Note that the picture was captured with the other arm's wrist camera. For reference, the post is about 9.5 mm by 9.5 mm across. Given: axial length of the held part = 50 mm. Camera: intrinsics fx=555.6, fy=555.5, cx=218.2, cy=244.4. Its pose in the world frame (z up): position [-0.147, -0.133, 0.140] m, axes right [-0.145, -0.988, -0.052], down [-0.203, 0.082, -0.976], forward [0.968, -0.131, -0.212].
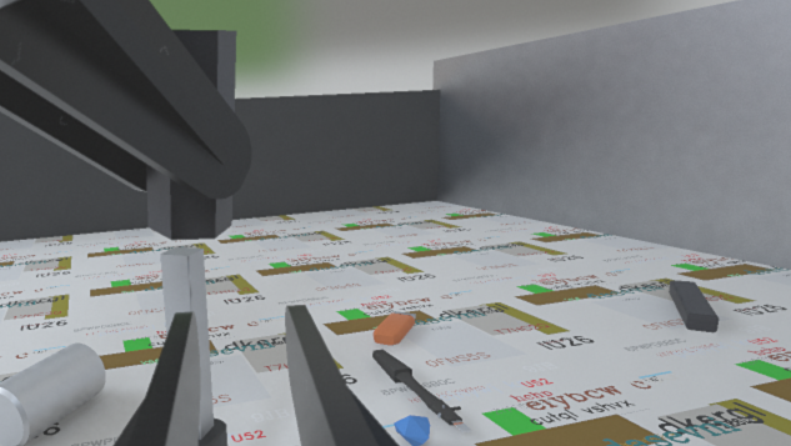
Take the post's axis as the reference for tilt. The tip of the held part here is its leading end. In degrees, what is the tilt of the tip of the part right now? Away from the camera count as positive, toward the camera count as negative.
+9°
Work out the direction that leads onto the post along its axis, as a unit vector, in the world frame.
[0.00, 0.00, -1.00]
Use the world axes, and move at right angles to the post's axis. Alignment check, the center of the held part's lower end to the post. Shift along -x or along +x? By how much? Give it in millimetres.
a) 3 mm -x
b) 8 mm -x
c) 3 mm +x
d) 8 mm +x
d
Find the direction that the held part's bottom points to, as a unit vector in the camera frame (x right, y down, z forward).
[-0.01, 0.93, 0.36]
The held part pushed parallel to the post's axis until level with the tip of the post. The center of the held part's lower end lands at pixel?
[192, 257]
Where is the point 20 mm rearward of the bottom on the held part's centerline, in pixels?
[190, 153]
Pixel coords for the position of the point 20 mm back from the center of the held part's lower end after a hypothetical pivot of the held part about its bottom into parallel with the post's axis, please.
[185, 152]
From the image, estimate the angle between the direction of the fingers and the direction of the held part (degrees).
49
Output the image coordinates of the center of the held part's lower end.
[190, 227]
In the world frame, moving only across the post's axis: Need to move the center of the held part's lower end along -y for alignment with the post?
no
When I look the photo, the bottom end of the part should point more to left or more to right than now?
right
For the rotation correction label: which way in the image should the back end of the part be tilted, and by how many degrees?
Left, 3°
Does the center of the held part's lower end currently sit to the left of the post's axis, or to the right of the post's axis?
right
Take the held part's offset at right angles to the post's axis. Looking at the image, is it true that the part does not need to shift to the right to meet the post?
Yes
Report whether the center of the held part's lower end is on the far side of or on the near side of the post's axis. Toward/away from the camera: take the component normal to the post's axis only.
near side
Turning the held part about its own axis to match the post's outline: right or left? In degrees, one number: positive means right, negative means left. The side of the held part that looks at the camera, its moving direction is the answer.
-3
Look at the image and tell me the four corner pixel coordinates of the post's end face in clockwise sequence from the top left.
[159, 254], [176, 247], [204, 248], [188, 256]
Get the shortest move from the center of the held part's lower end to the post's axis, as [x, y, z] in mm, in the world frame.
[8.5, 2.1, 0.0]
